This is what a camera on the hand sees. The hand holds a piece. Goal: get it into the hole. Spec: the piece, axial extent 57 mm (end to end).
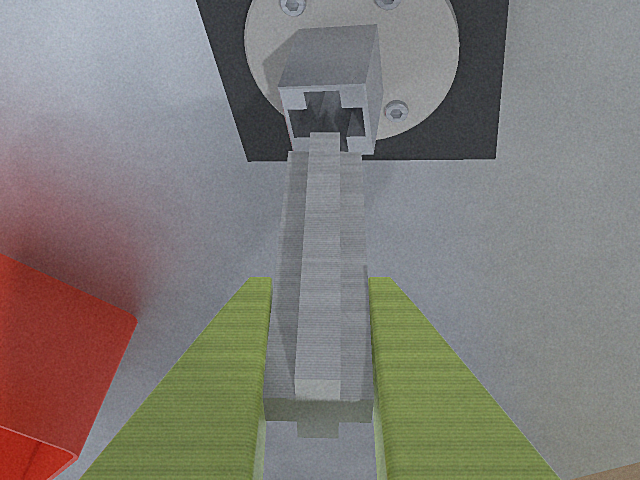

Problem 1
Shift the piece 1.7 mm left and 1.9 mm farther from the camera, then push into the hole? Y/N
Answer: No. Swing the piece's rear end 7 deg left and 8 deg farther from the camera, pivoting on its tip. Roll it 8 deg counterclockwise, as seen from its rear end. Then make that move, and guide it straight in.
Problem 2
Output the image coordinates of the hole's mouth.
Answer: [326, 123]
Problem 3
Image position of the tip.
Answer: [324, 163]
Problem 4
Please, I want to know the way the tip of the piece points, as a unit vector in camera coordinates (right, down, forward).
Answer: [0.02, -0.68, 0.73]
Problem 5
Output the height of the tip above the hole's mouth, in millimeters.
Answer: 15.2
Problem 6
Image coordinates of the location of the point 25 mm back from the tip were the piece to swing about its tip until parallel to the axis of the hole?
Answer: [302, 255]
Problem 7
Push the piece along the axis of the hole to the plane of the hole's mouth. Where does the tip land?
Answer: [335, 118]
